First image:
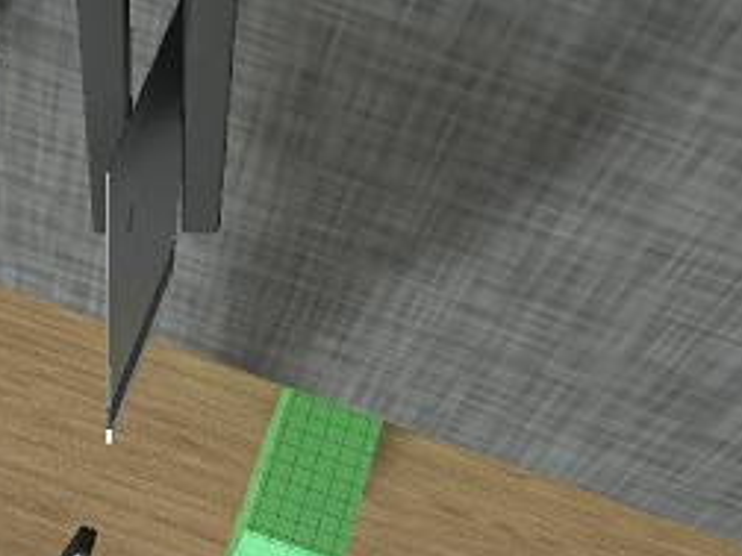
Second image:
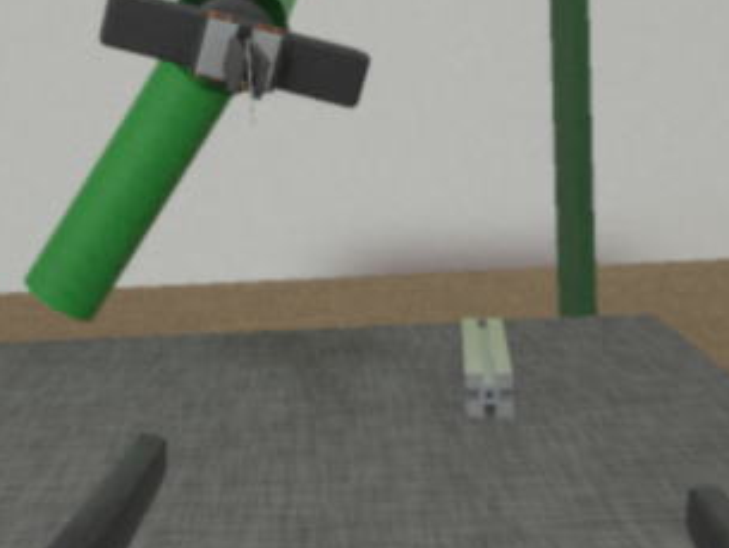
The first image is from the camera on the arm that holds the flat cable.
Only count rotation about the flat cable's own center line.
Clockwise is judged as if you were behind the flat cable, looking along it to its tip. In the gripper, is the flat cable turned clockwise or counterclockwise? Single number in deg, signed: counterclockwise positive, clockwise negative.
-18.8

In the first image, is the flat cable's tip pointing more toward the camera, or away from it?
away

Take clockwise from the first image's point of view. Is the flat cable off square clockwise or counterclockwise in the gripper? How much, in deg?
clockwise, 18.8°
